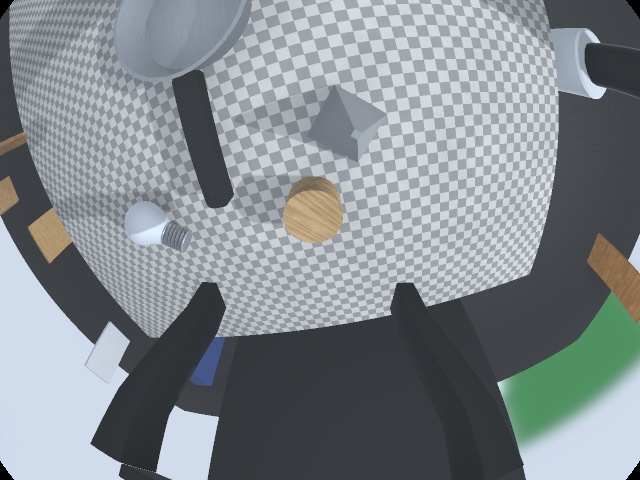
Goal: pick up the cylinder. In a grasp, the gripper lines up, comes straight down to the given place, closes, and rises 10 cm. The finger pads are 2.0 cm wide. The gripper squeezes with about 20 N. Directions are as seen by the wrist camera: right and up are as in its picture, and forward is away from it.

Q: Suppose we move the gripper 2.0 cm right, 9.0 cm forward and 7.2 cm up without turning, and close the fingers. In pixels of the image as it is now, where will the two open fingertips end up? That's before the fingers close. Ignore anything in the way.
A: (281, 194) and (384, 194)

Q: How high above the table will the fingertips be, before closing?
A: 0.6 cm

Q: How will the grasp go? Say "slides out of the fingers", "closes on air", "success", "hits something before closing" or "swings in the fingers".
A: success

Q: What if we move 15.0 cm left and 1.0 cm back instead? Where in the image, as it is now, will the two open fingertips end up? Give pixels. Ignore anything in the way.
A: (64, 278) and (133, 290)

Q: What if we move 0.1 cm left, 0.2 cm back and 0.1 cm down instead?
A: (219, 299) and (392, 300)

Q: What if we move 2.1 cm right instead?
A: (258, 298) and (428, 294)

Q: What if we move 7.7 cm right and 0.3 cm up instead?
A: (363, 293) and (501, 283)
